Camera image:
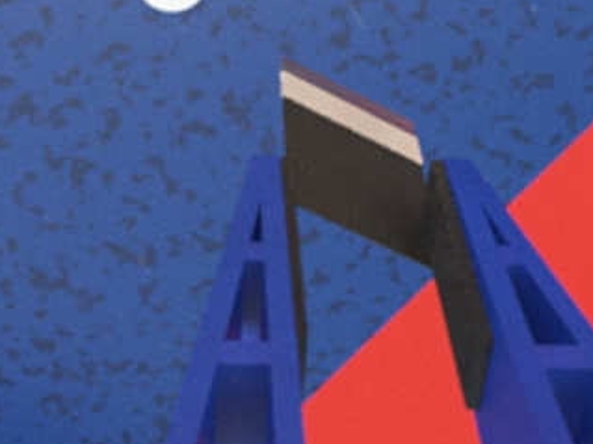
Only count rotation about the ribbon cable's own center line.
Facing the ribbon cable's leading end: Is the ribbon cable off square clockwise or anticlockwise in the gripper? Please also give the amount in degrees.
28.6 degrees anticlockwise
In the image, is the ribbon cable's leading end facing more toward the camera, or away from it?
Away
